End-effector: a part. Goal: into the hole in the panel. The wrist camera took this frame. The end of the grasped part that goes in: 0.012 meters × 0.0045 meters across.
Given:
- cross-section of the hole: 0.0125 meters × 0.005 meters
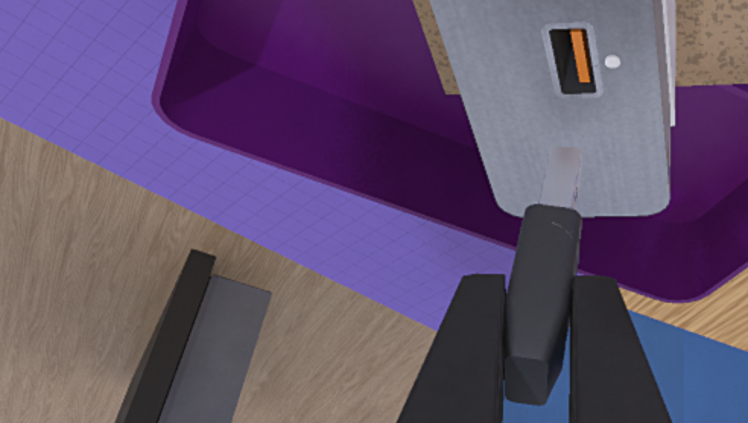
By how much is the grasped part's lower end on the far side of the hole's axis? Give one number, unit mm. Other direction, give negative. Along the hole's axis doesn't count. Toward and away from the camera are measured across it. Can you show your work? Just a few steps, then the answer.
Tip at (564, 175), hole at (573, 62)
Gap along the axis ≈ 8.2 mm
Pushed straight in, it lands at (569, 131)
Its miss has a component of 68.7 px away from the camera
Scale that way ≈ 4.78 px/mm
Offset = 68.7 / 4.78 = 14.4 mm
=> 14.4
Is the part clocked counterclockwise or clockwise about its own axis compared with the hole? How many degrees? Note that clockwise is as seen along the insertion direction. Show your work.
Across its tip, its midline runs from (549, 173) to (580, 177)
Matched to the hole, that would run from (549, 175) to (580, 175)
So it's rolled about 10° clockwise
=> Clockwise, 10 deg
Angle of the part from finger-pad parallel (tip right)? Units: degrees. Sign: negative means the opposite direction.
8
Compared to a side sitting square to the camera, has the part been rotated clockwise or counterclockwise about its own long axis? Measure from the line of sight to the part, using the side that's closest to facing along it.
Counterclockwise
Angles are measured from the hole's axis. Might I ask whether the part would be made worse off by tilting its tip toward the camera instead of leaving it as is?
No
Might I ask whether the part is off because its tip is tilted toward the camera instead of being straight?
No
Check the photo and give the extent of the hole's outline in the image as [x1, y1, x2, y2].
[548, 27, 597, 94]
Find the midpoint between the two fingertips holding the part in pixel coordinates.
(538, 294)
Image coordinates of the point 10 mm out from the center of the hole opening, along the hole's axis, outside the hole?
(567, 118)
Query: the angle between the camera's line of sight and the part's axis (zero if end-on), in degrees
48 deg
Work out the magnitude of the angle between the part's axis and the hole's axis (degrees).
6 deg
